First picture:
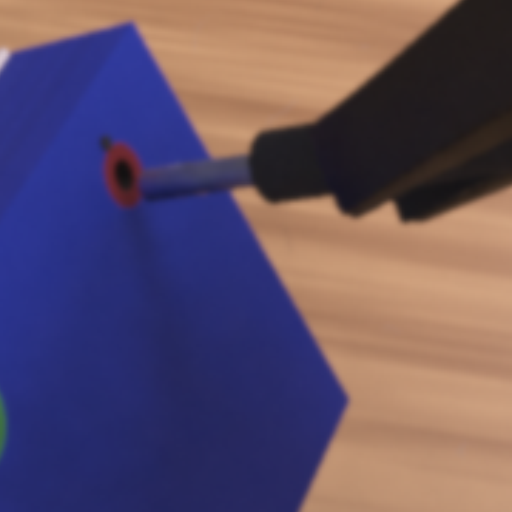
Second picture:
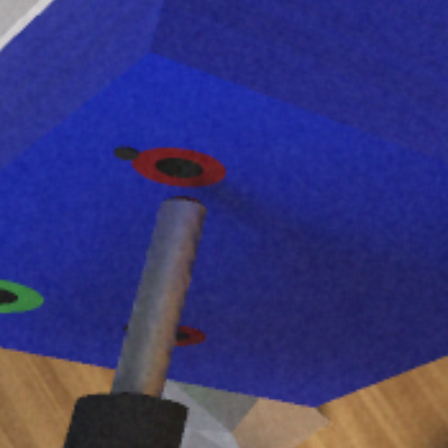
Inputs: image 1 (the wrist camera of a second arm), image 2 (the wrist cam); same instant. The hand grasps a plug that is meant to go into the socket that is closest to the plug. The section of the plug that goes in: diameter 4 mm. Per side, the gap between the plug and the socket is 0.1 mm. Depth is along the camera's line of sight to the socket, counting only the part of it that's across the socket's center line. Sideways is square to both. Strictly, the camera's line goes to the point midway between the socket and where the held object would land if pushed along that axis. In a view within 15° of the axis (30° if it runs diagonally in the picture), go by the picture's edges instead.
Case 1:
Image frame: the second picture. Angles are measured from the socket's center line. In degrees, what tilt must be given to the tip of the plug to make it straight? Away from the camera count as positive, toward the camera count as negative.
+3°

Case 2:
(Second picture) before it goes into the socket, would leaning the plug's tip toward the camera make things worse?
yes

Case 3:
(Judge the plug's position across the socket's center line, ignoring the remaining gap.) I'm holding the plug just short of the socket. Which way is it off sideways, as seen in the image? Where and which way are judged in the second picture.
Right.

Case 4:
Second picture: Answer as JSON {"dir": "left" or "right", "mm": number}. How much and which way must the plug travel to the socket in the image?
{"dir": "left", "mm": 1.1}

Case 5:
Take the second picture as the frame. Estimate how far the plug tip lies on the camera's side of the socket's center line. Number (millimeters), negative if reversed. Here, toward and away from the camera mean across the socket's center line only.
-1.4
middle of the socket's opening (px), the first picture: (123, 175)
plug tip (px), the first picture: (145, 186)
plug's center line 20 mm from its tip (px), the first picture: (284, 164)
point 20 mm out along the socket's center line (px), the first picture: (265, 147)
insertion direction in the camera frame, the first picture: [-0.75, 0.16, 0.64]
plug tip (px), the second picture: (185, 201)
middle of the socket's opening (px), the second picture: (179, 167)
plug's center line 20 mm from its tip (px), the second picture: (126, 431)
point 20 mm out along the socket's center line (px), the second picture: (127, 390)
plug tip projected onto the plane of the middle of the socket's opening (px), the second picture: (191, 175)
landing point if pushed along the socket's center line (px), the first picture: (127, 189)

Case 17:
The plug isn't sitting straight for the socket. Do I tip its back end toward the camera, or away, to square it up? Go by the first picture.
Away

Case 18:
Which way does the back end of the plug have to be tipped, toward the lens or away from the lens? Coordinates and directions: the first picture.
Away from the lens
